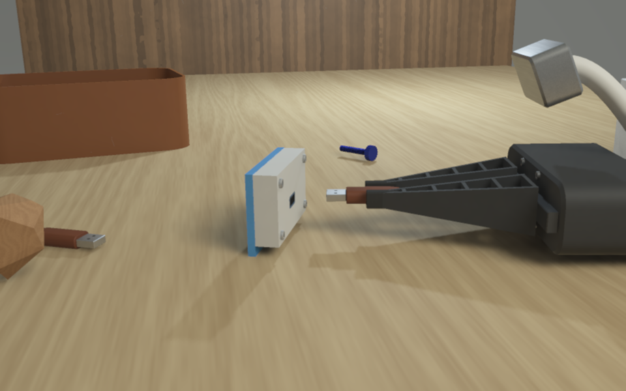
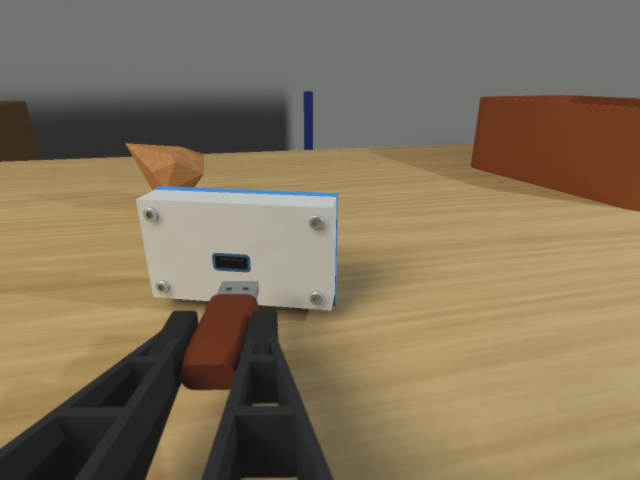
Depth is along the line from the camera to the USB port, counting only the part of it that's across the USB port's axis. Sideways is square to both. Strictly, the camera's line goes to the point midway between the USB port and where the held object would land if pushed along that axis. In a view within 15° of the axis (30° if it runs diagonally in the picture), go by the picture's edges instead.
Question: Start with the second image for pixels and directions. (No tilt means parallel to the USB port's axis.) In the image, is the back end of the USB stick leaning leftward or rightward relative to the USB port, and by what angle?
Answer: Rightward, 6.8°
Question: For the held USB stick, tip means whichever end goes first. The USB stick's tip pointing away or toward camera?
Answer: away
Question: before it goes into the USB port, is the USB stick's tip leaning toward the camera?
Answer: no
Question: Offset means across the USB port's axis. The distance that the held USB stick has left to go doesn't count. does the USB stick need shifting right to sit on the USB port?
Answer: no
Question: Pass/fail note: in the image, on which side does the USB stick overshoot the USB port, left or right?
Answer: Right
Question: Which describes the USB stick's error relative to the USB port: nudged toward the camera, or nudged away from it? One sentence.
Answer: It's nudged toward the camera.
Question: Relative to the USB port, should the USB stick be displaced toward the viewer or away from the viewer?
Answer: Away from the viewer
